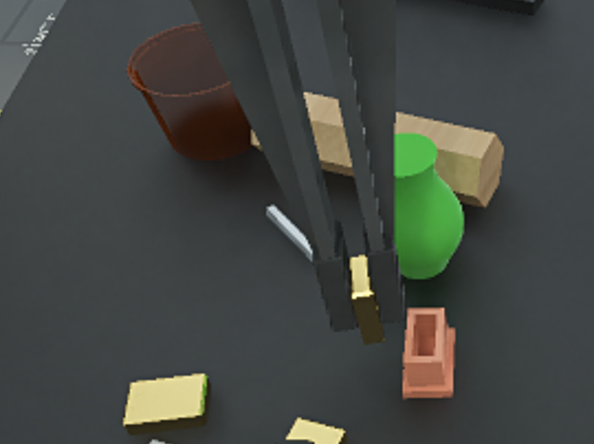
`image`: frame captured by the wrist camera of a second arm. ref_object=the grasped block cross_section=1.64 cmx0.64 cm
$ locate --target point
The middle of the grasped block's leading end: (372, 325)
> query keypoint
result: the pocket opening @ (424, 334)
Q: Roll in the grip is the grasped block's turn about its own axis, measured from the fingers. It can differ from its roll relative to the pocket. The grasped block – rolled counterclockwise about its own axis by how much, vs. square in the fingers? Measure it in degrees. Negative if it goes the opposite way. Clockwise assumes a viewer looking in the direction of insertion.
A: 0.0

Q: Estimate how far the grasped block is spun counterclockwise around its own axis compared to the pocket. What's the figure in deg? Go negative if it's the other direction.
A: 10.5

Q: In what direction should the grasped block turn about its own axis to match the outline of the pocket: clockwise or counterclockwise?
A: Clockwise

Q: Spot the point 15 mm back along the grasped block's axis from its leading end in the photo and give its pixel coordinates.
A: (365, 295)

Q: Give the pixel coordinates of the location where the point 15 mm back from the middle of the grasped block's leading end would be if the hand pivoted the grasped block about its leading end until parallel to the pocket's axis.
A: (365, 295)

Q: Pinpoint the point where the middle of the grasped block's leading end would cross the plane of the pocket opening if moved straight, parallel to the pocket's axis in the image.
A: (375, 336)
